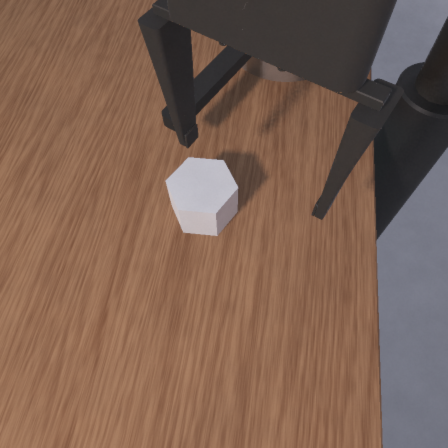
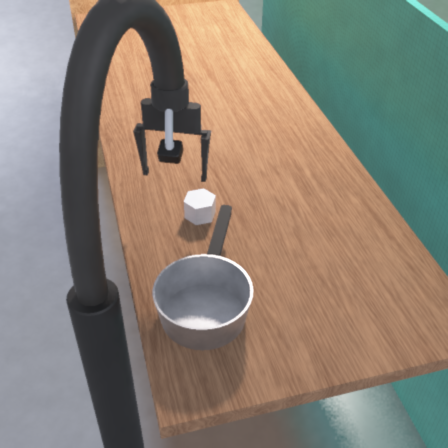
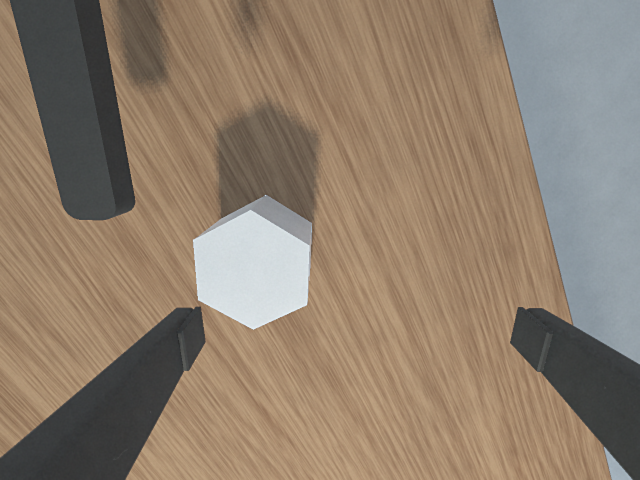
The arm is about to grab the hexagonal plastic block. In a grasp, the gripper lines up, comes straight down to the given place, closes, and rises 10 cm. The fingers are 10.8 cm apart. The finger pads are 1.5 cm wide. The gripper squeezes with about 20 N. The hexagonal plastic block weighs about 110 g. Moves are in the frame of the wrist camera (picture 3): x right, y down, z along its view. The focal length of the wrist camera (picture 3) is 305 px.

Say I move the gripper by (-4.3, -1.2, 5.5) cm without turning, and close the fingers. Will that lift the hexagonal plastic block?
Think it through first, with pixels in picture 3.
Open fingertips: (162, 272) and (366, 273)
Their height above the table: 3.7 cm
Way in: clear.
The fingers overlap it by 0.6 cm from their tips.
Width at the pads: 5.6 cm
Once gripped, the pads press on it head-on.
Weight: about 110 g
Center of mass: (260, 258), 0.2 cm horizontally from the middle of where it's gripped
The pads can hold that.
Answer: Yes.

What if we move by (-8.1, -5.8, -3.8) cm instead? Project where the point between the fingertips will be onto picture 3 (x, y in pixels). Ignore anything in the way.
(21, 114)

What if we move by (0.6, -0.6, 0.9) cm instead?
(370, 301)

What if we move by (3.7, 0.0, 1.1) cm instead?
(451, 316)

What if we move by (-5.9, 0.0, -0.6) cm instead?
(182, 329)
